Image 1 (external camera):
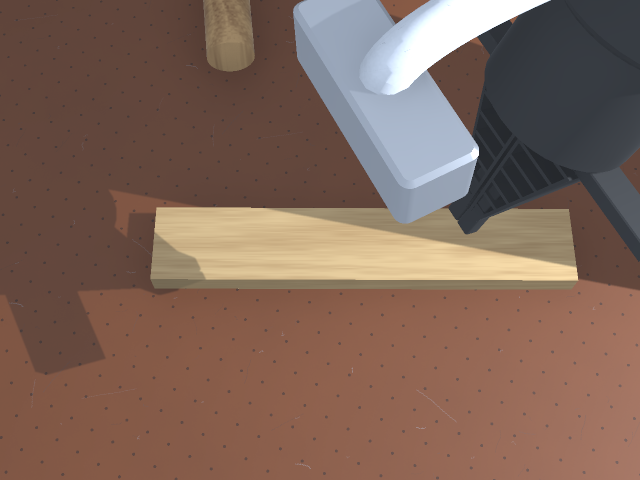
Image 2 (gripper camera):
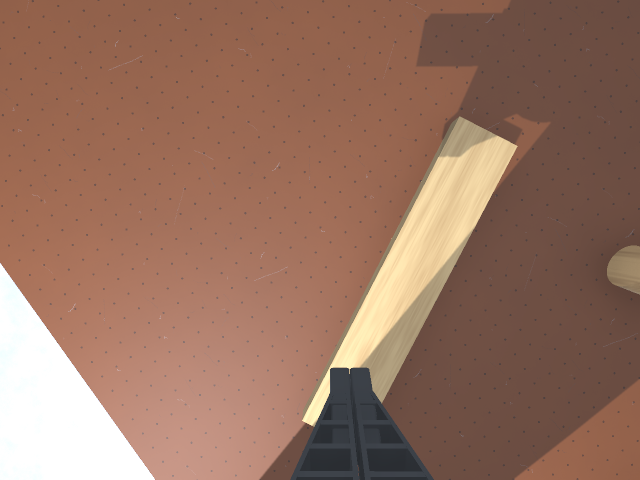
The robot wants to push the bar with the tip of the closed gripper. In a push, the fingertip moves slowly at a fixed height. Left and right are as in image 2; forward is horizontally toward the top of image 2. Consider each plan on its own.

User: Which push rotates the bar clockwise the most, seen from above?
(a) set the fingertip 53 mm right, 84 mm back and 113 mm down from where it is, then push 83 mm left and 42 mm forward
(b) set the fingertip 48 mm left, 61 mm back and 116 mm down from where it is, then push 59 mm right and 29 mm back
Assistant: (a)

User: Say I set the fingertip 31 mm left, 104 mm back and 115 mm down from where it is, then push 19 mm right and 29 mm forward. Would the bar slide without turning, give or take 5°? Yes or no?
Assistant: Yes

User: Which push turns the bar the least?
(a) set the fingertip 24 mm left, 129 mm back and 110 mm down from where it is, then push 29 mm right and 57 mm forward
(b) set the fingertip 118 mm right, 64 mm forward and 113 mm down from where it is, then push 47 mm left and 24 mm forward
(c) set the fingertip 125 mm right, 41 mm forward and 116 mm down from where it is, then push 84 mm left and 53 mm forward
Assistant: (a)

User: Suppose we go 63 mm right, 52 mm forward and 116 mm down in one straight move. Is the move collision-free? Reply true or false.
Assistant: false

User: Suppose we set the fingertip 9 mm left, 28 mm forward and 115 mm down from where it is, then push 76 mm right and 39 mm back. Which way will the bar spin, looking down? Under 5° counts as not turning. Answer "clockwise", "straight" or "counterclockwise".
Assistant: counterclockwise

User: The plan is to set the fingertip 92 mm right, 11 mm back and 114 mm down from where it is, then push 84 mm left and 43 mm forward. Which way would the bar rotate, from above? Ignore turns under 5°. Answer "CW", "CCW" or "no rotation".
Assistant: CW

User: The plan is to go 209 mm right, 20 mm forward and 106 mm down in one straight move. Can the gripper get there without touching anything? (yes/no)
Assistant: no

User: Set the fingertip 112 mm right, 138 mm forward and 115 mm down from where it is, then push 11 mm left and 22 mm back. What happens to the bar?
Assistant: It slides along with almost no turn.

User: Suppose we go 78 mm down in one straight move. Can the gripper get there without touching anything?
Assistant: Yes
